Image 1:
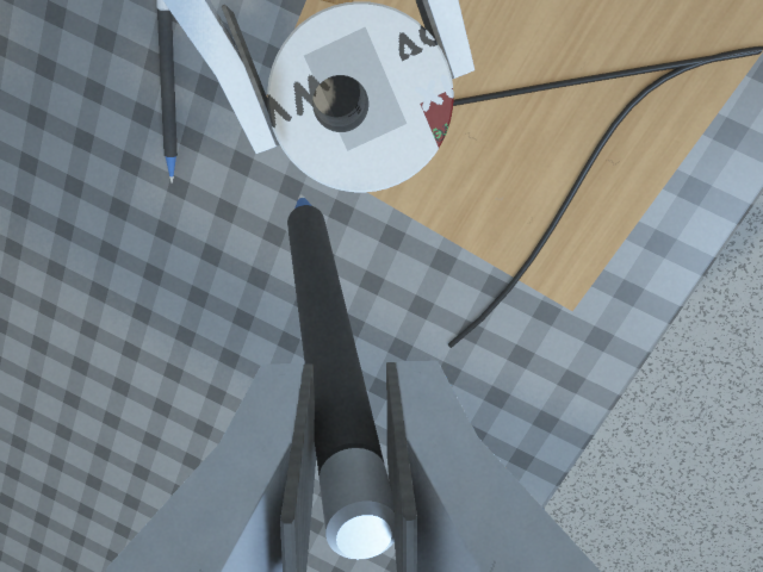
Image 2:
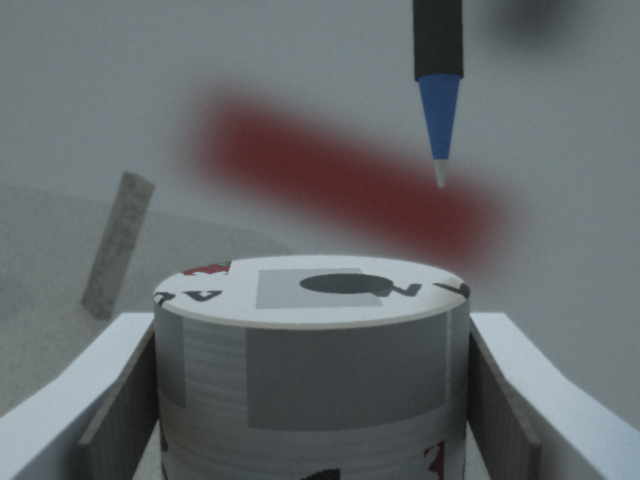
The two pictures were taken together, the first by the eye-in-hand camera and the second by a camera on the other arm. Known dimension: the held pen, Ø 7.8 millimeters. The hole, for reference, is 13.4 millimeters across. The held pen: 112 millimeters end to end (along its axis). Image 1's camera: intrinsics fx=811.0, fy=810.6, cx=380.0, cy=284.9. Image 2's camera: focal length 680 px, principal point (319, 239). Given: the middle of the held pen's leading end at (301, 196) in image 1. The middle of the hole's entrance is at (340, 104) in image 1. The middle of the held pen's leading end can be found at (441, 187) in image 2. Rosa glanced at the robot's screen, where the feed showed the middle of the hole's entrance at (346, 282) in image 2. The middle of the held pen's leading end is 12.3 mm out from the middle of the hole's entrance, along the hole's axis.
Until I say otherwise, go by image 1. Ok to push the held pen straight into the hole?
Not yet. Tilt the held pen's tail end 3.7 deg left and 7.3 deg up in the image, pivoting on its leading end. Shift the held pen 9.7 mm right and 19.5 mm up in the image. Then slide it straight in.
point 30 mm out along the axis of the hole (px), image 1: (346, 117)
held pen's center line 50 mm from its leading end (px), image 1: (318, 288)
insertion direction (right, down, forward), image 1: [-0.08, -0.30, 0.95]
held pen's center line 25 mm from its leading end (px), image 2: (437, 30)
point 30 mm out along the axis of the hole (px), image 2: (345, 65)
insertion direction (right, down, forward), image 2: [0.01, 0.99, 0.15]
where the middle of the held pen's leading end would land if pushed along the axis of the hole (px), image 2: (439, 262)
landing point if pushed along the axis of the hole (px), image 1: (301, 186)
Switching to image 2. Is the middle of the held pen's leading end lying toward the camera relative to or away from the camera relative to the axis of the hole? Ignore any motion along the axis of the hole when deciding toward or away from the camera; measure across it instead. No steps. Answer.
away
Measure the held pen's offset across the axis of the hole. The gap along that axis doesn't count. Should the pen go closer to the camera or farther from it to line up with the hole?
Closer
